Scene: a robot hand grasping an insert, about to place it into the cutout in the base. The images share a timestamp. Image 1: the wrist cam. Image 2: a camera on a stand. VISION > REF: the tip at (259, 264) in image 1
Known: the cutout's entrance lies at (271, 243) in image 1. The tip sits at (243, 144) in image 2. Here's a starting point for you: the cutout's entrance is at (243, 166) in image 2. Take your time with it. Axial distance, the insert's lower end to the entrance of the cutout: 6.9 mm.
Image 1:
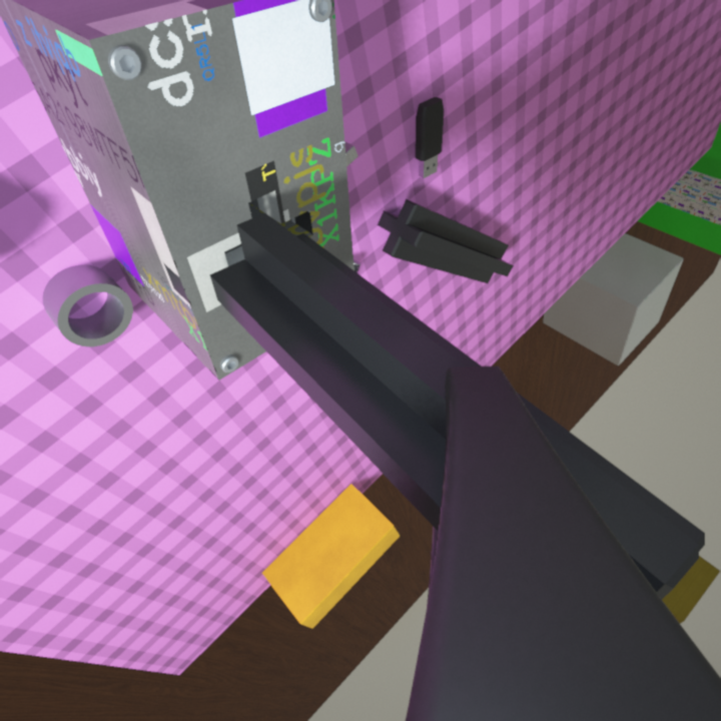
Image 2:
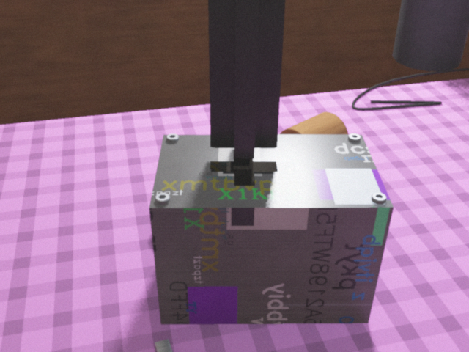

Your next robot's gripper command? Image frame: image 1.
Swing the insert's tail end 3 degrees toward the top of the picture, pivoting on its tip. Move the insert 8 mm toward the top of the picture and 5 mm away from the viewer. Then slide it straight in.
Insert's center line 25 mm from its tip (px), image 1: (303, 303)
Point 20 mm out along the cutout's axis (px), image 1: (308, 269)
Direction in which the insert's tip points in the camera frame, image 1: [-0.62, -0.55, 0.56]
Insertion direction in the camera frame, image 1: [-0.66, -0.53, 0.53]
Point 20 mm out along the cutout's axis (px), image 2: (244, 131)
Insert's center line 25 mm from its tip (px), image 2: (244, 98)
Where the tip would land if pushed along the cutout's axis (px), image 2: (243, 156)
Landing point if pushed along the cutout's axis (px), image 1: (247, 254)

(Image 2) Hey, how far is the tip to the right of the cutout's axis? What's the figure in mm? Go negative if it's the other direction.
0

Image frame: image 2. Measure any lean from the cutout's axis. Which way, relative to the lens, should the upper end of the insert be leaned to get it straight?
Toward the lens

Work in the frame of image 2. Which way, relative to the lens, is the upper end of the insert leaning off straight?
Away from the lens
